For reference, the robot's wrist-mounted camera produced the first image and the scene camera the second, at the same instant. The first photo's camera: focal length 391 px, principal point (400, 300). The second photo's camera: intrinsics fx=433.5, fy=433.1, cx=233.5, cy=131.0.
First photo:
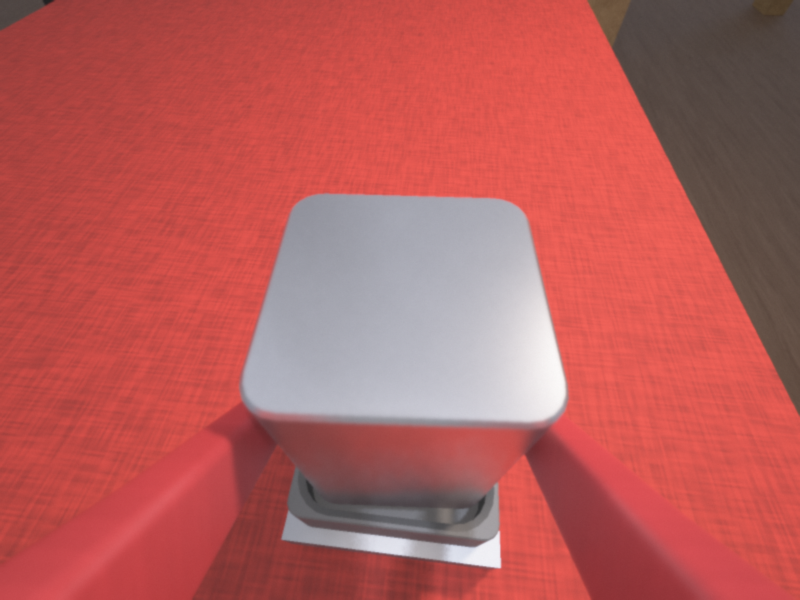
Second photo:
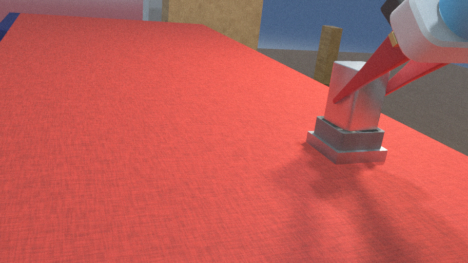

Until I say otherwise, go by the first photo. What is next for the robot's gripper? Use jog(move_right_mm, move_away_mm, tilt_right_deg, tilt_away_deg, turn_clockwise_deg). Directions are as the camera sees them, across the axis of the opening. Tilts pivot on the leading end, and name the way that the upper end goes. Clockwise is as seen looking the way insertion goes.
jog(0.0, 0.1, 0, 0, 4)
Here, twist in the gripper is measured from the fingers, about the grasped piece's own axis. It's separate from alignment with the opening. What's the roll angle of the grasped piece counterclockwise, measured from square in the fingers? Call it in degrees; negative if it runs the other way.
0
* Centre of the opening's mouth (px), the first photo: (401, 421)
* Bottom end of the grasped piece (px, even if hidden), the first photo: (401, 421)
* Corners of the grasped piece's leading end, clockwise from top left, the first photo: (337, 352), (470, 357), (482, 507), (315, 500)
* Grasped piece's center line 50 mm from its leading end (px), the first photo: (404, 341)
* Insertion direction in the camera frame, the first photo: [-0.01, 0.59, 0.80]
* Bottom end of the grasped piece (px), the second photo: (349, 123)
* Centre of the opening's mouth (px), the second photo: (349, 123)
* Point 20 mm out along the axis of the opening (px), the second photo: (353, 107)
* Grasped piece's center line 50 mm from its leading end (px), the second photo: (358, 82)
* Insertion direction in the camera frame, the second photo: [-0.10, 0.93, 0.34]
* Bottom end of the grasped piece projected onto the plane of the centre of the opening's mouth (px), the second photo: (349, 123)
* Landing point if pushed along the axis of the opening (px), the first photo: (401, 421)
